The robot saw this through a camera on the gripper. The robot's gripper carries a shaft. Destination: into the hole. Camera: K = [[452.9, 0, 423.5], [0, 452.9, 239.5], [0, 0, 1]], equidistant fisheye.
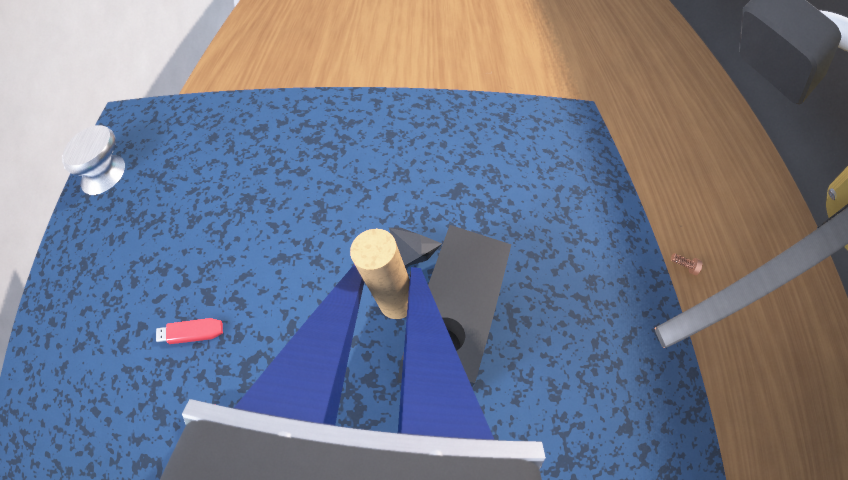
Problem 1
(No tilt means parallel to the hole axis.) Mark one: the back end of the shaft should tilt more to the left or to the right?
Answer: right
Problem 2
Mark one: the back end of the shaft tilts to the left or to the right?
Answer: left
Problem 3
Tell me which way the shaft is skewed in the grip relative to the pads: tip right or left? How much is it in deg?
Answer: 14° right
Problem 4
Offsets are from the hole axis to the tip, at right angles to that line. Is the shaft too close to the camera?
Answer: No.
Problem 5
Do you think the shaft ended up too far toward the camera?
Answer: No
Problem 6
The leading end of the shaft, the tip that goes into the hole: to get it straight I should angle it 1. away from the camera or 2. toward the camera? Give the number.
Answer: 2
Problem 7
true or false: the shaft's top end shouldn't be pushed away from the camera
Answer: false
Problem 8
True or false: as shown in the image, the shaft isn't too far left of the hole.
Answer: False
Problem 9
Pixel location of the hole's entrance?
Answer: (446, 335)
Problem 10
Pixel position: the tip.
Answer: (397, 301)
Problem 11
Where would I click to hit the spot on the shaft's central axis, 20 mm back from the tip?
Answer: (388, 281)
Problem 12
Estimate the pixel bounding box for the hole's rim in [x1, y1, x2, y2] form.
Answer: [427, 317, 465, 353]
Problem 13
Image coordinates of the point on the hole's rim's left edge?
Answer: (427, 330)
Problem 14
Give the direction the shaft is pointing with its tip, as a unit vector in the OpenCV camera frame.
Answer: [0.14, 0.52, 0.84]
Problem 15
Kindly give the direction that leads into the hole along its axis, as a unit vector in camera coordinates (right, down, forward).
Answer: [-0.10, 0.56, 0.82]
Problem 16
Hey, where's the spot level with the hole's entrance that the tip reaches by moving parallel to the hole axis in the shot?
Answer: (396, 309)
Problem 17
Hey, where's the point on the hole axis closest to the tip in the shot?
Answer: (448, 328)
